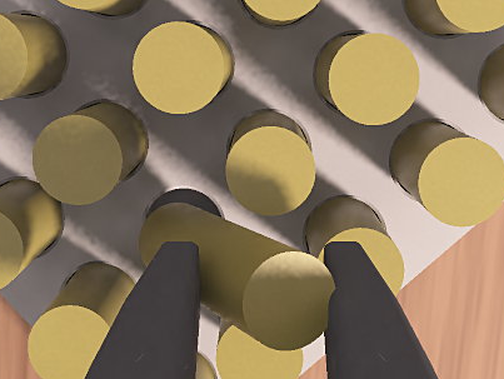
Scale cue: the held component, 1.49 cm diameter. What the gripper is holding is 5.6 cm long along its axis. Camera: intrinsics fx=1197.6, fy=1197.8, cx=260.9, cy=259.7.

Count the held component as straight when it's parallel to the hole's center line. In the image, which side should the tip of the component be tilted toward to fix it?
Right
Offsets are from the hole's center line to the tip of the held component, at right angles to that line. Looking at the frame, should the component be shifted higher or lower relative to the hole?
Higher
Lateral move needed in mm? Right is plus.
0.7 mm
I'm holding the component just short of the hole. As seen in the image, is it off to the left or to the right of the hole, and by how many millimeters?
To the left, 0.7 mm
